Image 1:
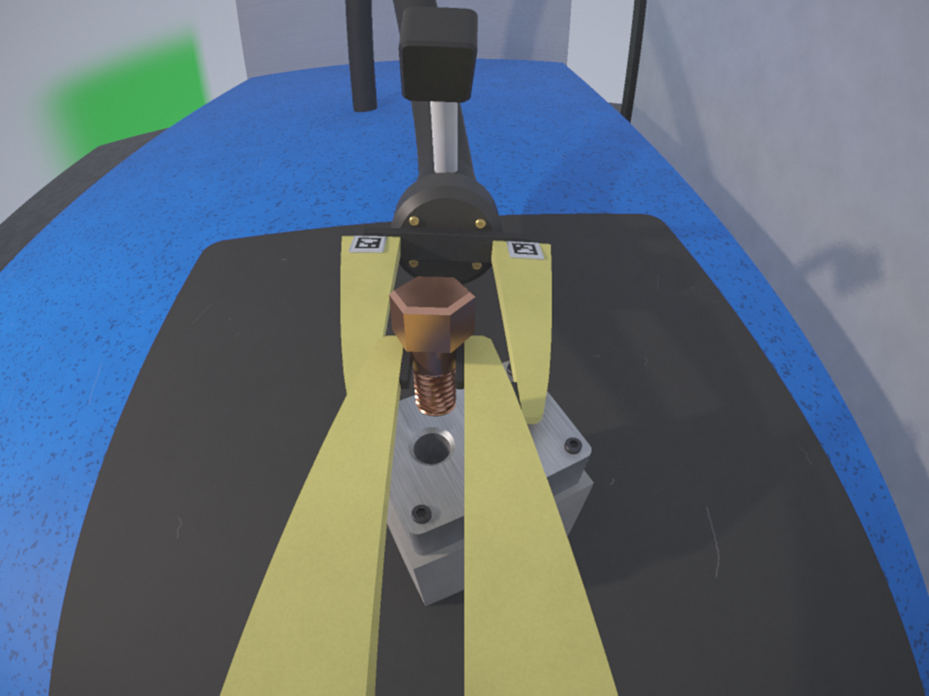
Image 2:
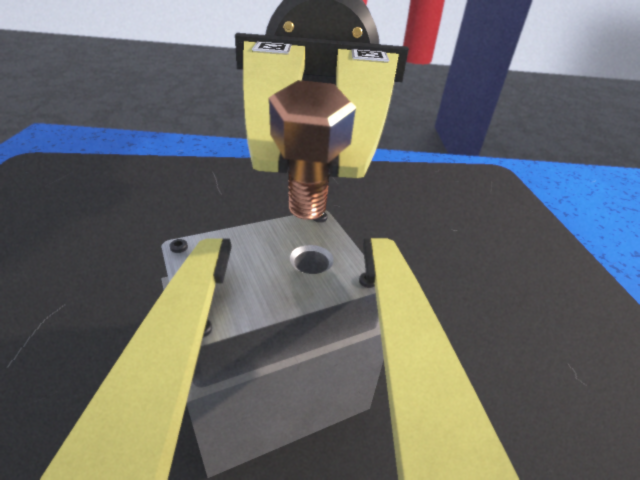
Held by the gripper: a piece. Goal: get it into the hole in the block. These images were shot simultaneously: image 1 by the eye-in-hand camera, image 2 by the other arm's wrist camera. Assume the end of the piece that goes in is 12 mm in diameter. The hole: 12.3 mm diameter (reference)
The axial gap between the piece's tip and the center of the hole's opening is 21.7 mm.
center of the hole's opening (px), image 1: [431, 445]
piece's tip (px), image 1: [436, 403]
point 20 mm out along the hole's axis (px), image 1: [428, 408]
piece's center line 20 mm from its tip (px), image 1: [433, 347]
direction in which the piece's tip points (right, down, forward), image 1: [0.00, 0.83, 0.55]
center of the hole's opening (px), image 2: [311, 258]
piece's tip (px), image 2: [307, 207]
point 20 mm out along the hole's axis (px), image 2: [315, 211]
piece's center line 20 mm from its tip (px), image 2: [309, 154]
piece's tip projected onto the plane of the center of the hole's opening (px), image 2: [304, 259]
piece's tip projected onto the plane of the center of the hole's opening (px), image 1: [439, 444]

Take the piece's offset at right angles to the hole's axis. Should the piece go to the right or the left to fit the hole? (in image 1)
It should go to the left.

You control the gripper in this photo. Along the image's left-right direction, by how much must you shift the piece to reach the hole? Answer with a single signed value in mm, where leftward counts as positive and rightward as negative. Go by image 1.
+2.5 mm

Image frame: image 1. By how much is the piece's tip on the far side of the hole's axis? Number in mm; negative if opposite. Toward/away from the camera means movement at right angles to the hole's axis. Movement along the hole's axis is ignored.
0.3

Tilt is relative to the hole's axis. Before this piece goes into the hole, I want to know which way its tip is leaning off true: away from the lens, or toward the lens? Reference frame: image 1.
Toward the lens

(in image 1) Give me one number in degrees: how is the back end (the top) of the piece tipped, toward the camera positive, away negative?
-10.4°

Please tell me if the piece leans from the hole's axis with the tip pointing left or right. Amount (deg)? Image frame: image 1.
1.3° left

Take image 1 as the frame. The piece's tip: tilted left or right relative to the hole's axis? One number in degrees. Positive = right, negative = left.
-1.3

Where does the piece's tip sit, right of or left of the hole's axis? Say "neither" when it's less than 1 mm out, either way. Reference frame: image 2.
left

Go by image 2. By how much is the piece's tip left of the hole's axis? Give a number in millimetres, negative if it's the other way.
2.5
